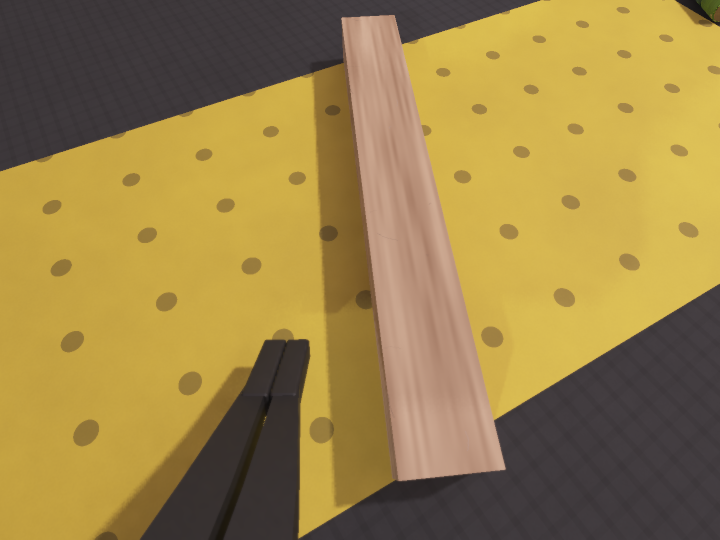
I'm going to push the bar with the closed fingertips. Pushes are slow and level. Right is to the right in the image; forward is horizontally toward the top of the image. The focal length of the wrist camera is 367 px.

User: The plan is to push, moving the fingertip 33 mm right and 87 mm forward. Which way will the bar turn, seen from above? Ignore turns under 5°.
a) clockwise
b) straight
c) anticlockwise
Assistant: b

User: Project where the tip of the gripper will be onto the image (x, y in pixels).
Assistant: [373, 167]

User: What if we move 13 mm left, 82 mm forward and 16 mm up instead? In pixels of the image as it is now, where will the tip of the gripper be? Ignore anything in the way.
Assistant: [267, 149]

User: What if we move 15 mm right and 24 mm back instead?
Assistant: [326, 418]

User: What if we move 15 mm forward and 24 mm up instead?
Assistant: [279, 281]

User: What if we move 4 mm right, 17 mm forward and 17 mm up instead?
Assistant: [295, 285]
